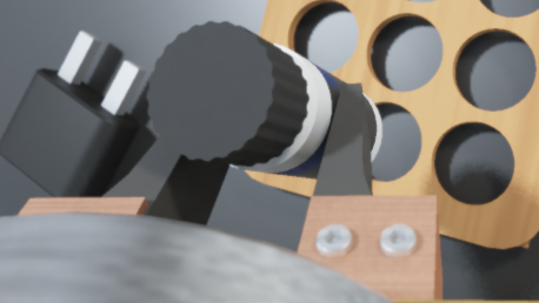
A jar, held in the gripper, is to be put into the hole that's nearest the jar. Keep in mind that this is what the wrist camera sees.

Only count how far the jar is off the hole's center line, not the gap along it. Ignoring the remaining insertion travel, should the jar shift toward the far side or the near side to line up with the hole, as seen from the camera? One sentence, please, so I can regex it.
It should shift toward the far side.

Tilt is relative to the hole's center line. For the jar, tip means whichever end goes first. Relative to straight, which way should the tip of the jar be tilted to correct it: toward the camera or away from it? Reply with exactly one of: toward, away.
toward

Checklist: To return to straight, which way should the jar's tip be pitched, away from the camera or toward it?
The tip should be pitched 2° toward the camera.

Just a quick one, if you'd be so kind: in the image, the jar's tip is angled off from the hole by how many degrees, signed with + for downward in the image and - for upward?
+4°
